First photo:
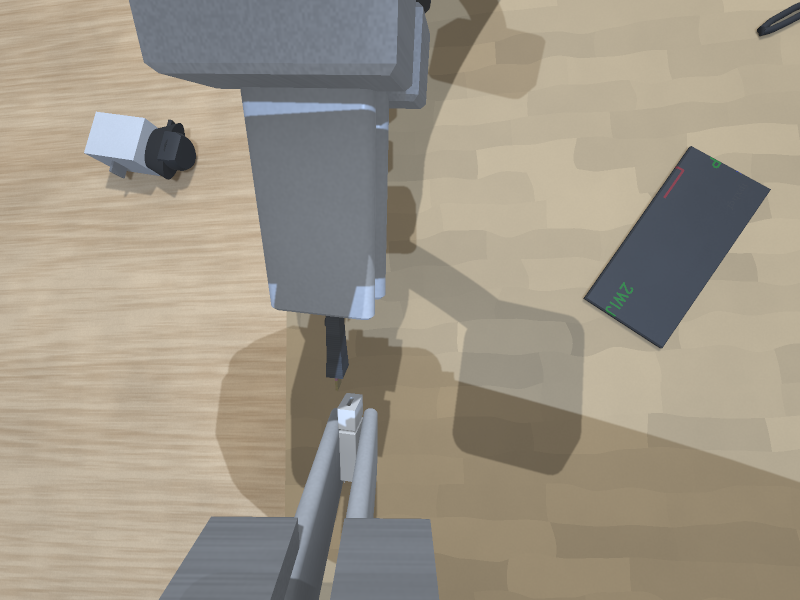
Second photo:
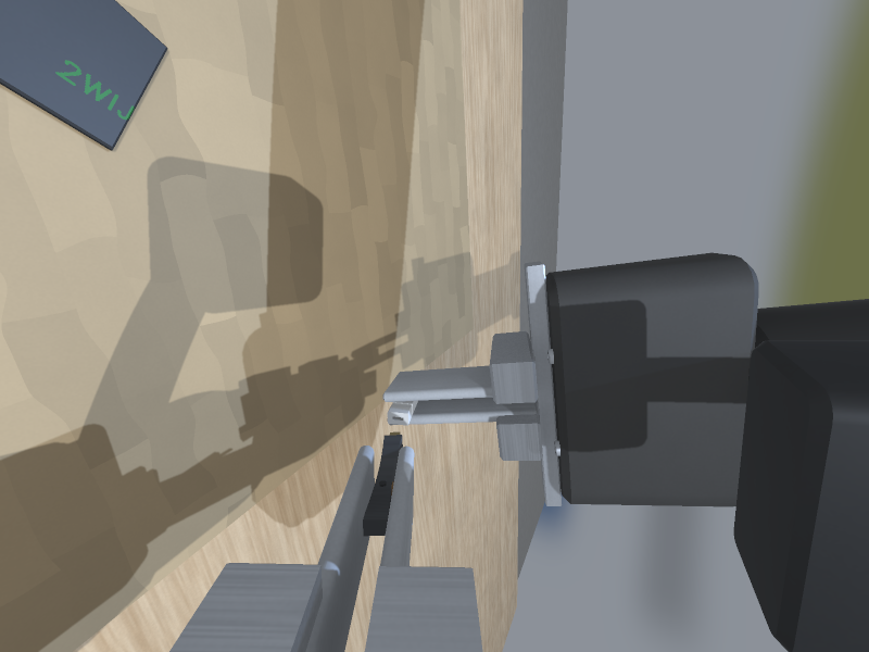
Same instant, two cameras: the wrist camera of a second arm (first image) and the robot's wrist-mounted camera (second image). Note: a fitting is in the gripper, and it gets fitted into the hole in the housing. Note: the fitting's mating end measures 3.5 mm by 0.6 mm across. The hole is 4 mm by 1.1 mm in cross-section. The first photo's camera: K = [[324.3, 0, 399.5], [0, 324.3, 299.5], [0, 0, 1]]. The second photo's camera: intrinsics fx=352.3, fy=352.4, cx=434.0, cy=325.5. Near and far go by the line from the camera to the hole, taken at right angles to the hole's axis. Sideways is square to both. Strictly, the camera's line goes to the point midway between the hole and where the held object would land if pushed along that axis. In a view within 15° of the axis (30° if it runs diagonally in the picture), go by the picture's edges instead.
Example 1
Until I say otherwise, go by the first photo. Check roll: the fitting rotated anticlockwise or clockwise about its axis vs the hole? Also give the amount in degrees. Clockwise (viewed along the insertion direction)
Can't tell exactly from this view: somewhere between 3° clockwise and 25° anticlockwise. A closer look or another angle would help.
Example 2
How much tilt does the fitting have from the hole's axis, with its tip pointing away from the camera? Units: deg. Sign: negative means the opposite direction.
9
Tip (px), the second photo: [395, 432]
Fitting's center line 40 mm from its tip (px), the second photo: [376, 521]
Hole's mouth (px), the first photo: [350, 401]
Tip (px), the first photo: [338, 386]
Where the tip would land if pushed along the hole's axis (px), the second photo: [398, 426]
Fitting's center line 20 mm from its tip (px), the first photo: [335, 320]
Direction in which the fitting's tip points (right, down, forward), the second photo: [0.00, -0.23, 0.97]
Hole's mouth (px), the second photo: [397, 418]
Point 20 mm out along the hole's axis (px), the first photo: [348, 331]
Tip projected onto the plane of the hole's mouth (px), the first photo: [339, 400]
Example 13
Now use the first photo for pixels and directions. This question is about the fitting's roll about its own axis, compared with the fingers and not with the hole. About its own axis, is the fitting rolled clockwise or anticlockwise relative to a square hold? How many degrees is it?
Can't tell exactly from this view: probably between 18° clockwise and 10° anticlockwise. I'd look again from closer, or from another side.
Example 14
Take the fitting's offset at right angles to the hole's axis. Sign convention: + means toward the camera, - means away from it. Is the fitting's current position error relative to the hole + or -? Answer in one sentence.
The error is -.
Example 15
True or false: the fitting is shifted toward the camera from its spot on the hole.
False
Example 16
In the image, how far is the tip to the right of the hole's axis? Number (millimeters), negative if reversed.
-3
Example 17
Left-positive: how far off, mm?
3 mm
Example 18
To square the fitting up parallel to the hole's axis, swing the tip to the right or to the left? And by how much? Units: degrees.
0°
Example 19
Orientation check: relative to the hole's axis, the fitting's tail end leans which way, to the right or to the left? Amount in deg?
0°
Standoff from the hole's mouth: 4 mm
